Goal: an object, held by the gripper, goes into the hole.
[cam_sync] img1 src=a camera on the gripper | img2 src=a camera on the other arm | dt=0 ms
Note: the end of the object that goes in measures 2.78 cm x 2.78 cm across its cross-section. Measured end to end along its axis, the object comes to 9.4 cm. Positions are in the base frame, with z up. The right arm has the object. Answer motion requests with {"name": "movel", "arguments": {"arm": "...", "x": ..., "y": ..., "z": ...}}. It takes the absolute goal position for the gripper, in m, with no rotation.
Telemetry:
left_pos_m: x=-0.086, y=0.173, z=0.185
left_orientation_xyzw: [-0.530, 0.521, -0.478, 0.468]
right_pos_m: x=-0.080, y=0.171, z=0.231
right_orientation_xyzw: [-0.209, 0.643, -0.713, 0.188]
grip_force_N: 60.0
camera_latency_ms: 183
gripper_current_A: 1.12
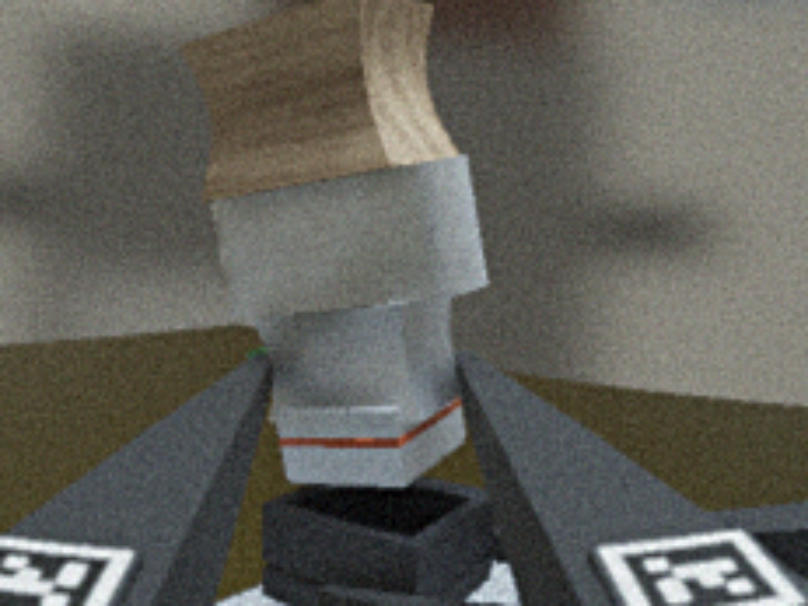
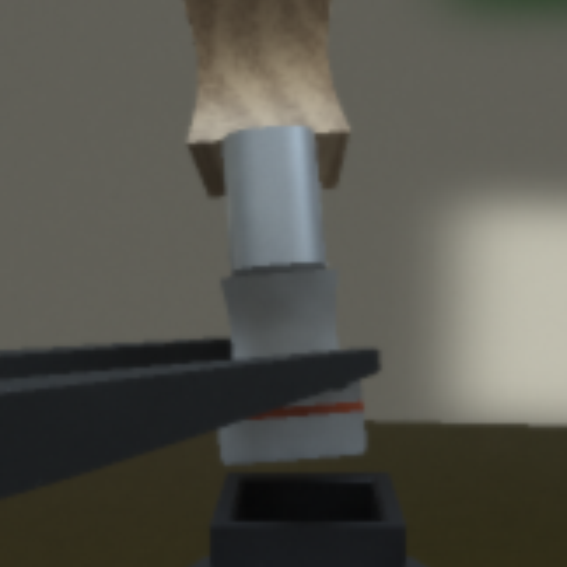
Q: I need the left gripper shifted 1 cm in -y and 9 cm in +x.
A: {"name": "movel", "arguments": {"arm": "left", "x": 0.004, "y": 0.163, "z": 0.185}}
